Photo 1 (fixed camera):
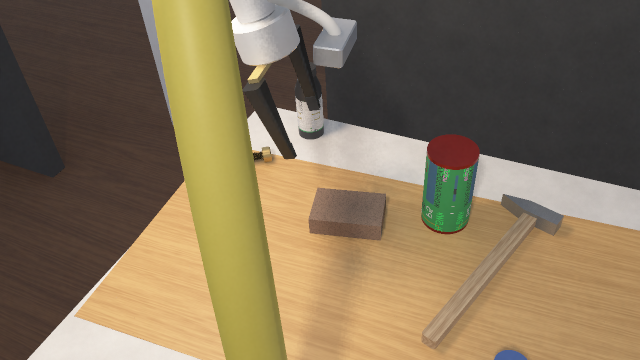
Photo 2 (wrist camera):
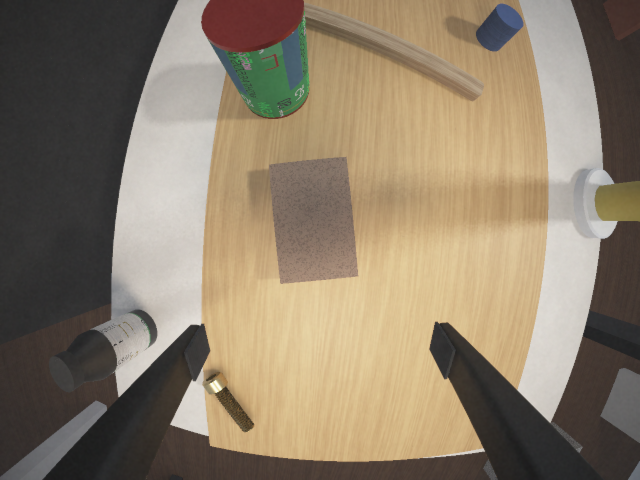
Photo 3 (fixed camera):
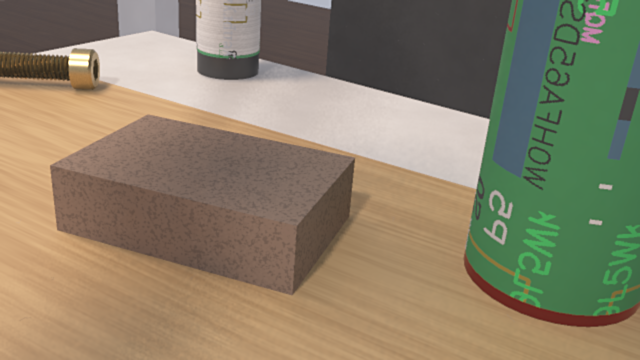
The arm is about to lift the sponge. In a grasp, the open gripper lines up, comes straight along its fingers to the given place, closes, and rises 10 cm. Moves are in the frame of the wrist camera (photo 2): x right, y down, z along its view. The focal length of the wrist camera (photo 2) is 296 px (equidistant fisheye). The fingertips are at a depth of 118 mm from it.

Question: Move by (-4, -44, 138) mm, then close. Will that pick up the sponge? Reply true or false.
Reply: true

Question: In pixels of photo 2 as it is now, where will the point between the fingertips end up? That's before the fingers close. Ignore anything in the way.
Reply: (315, 238)

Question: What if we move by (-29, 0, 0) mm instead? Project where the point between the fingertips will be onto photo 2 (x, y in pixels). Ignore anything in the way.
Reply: (251, 339)

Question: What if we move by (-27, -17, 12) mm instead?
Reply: (259, 295)
